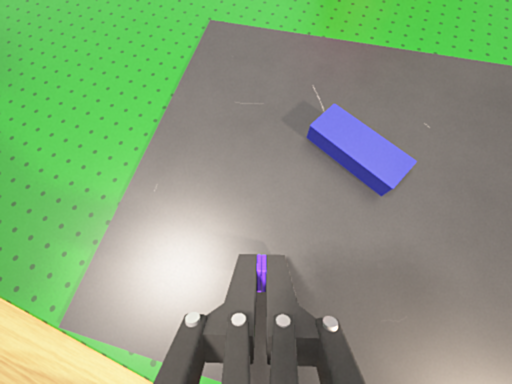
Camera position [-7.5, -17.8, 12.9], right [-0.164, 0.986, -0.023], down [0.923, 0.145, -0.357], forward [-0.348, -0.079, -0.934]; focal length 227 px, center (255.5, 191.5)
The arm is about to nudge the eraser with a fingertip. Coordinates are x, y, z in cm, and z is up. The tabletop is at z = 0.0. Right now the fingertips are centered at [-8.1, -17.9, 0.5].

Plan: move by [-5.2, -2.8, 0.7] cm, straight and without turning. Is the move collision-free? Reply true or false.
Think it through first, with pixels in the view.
Path of the gripper's tip: [261, 264] to [228, 163]
Height above the table: 0.5 cm to 1.2 cm
Nothing is in the way.
Answer: true

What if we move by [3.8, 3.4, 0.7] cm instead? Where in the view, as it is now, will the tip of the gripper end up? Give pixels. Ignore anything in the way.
[326, 370]
